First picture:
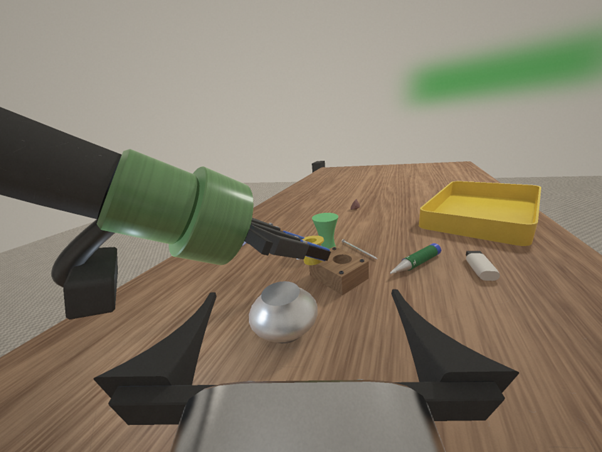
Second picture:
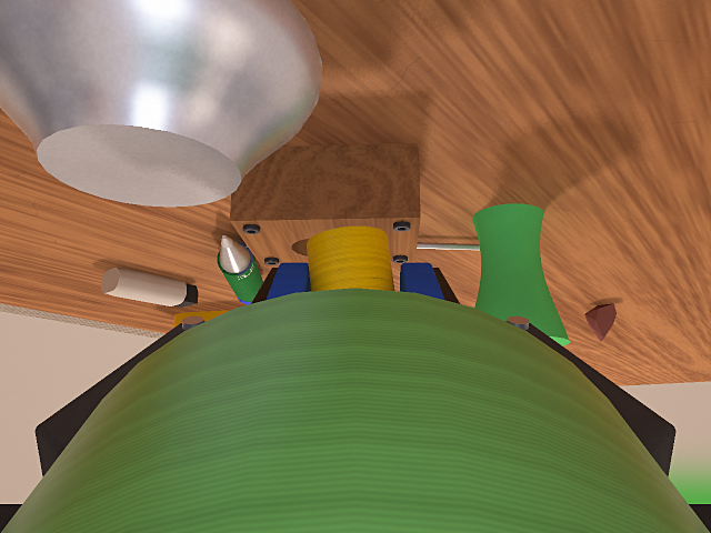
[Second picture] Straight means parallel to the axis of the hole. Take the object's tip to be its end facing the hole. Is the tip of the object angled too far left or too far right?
Too far left

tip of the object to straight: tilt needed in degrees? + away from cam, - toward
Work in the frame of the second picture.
-2°

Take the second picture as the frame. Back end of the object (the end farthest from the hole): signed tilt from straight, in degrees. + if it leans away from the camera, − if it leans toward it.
-2°

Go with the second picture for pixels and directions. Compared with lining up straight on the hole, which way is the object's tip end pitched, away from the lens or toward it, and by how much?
Away from the lens, 2°

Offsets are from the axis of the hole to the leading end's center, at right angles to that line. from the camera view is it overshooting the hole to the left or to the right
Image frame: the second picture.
to the right

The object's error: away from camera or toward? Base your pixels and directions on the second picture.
Toward the camera.
